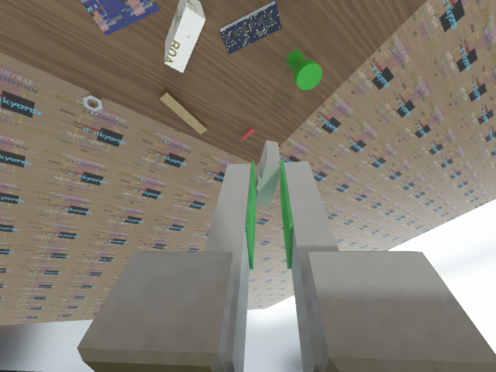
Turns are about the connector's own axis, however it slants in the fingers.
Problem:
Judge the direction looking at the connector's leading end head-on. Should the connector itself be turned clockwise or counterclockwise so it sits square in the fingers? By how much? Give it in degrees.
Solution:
clockwise, 16 degrees
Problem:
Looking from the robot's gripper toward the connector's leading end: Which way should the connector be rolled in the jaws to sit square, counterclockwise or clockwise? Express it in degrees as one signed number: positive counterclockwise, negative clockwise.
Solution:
16
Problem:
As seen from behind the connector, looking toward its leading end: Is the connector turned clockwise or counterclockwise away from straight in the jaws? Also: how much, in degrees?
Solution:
clockwise, 16 degrees
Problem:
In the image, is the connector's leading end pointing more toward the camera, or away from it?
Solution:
away
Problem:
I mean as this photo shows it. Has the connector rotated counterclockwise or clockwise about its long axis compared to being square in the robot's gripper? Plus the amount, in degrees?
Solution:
clockwise, 16 degrees
